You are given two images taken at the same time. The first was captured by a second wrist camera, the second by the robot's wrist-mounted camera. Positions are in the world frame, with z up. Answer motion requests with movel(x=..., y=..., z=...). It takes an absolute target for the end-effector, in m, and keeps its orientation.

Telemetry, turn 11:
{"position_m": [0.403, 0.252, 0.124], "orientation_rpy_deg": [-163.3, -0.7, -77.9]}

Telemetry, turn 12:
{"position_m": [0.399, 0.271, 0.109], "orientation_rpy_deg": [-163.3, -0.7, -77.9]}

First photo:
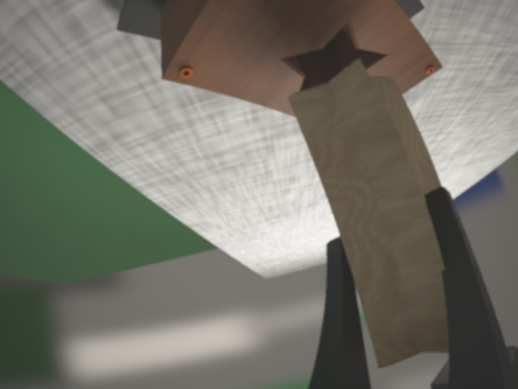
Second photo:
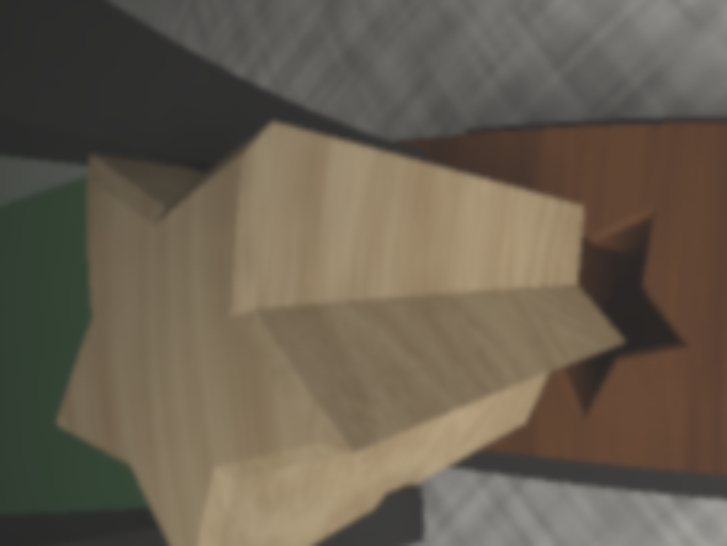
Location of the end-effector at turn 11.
[0.403, 0.252, 0.124]

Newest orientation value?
[-163.3, -0.7, -77.9]

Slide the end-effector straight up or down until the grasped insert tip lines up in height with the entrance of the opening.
movel(x=0.399, y=0.271, z=0.096)
